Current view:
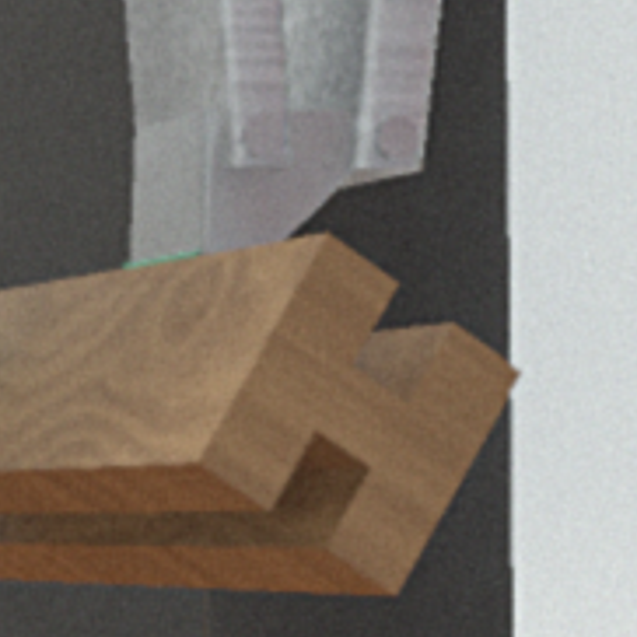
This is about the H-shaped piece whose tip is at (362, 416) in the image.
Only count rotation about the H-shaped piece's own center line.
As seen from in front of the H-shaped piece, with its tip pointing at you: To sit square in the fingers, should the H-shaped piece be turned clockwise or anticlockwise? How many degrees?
Anticlockwise, 31 degrees
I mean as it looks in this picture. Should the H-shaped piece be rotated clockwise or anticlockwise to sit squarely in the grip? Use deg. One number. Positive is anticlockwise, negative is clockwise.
31
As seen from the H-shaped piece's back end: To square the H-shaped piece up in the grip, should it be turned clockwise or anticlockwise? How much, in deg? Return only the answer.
Clockwise, 31 degrees
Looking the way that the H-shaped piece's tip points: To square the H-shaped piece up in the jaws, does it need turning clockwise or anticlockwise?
Clockwise
